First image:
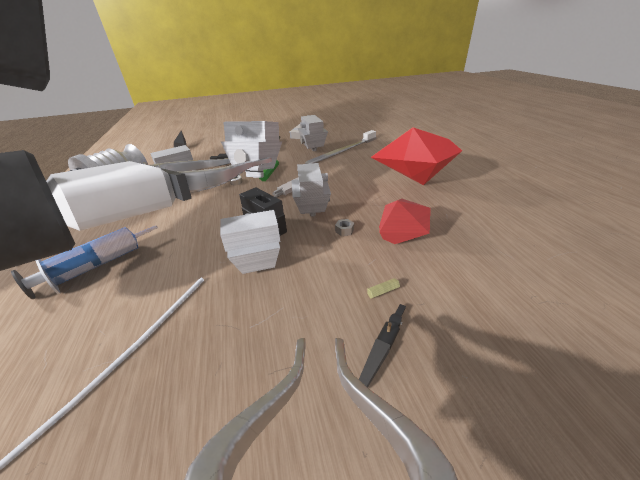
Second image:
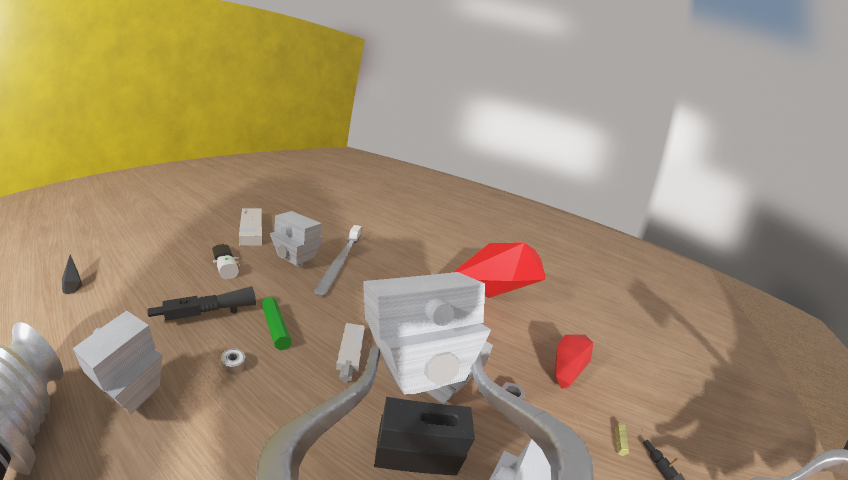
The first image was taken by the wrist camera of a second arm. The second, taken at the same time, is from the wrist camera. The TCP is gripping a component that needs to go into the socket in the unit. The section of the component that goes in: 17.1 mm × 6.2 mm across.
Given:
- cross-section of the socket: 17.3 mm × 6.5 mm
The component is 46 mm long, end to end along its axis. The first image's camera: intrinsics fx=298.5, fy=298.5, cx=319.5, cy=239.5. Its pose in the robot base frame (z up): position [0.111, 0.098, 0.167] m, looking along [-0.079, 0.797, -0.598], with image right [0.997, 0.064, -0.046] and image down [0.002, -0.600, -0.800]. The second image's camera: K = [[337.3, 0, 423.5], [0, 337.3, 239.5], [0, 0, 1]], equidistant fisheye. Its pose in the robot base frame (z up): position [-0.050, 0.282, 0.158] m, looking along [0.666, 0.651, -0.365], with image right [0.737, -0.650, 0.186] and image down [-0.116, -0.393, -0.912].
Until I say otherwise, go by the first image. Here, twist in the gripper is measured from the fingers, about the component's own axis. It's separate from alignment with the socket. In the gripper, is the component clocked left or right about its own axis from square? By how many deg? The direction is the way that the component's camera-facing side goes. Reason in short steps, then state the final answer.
Across its leading end, its midline runs from (247, 176) to (262, 177)
Square in the fingers, that would run from (250, 176) to (259, 177)
So it's rolled about 23° right
Final answer: right, 23°
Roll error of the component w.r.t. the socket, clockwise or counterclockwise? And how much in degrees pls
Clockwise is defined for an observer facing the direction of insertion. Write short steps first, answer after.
Across its leading end, its midline runs from (247, 176) to (262, 177)
Matched to the socket, that would run from (249, 176) to (259, 177)
So it's rolled about 22° counterclockwise
Final answer: counterclockwise, 22°
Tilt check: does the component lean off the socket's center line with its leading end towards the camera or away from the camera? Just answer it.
towards
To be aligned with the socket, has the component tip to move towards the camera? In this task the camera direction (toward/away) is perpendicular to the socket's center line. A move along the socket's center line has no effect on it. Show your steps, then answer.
The first image: leading end at (254, 176), socket at (262, 198)
The second image: leading end at (423, 387), socket at (439, 418)
Let g be the gap along the axis, d the offset away from the first image's camera, and s the offset to the right in the first image
s ≈ -3.7 mm
In the first image it looks 20.2 mm out along the axis: 0.89 g + 0.47 d = 20.2
In the second image it looks -10.8 mm across the axis (right is positive): -0.97 d + 0.24 s = -10.8
Solving: g = 17.3 mm, d = 10.2 mm
Final answer: yes
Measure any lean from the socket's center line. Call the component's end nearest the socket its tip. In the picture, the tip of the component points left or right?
left
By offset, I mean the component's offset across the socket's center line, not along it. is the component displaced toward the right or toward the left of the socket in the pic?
toward the left
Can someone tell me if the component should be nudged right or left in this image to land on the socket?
It should be nudged right.
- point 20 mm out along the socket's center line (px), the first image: (259, 178)
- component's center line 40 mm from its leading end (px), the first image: (251, 129)
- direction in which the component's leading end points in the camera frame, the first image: [0.00, 0.95, 0.33]
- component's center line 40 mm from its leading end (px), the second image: (423, 298)
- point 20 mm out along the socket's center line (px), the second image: (449, 390)
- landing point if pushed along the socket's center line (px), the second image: (416, 412)
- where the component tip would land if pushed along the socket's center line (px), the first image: (258, 194)
